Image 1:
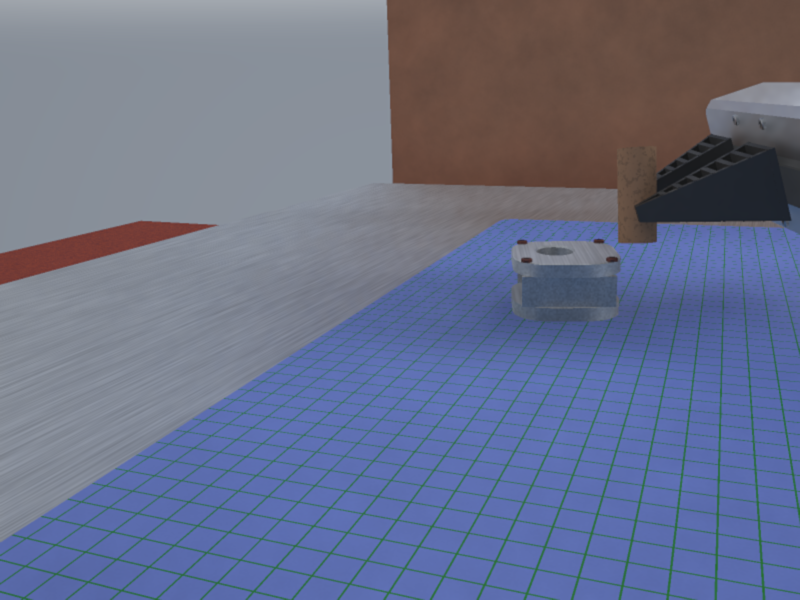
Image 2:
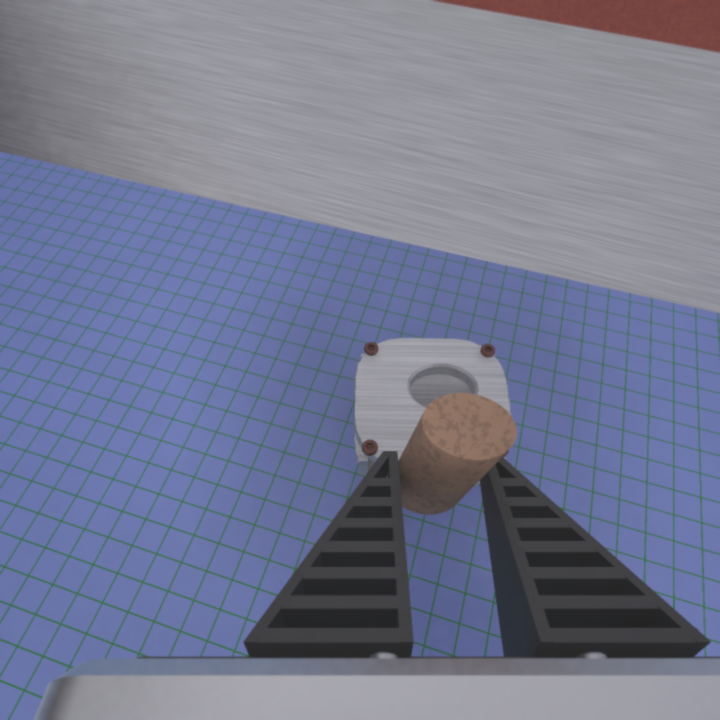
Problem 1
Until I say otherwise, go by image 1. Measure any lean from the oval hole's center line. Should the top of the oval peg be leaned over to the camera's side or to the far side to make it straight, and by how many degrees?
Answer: To the camera's side, 8 degrees.
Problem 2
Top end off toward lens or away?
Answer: away
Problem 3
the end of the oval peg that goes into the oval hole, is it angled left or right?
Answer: right
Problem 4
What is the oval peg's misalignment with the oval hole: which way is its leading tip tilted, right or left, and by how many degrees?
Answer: Right, 3 degrees
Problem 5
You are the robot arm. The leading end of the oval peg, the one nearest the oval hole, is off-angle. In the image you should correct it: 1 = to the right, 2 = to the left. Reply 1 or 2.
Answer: 2
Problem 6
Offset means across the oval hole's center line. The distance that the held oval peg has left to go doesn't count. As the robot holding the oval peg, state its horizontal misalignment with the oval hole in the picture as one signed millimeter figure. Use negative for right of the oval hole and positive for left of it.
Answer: -37.1 mm
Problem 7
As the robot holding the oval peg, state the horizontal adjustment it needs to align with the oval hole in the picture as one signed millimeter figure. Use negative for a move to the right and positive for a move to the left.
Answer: +37.1 mm
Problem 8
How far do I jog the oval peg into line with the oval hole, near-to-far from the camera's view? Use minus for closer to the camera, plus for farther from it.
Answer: +2.7 mm
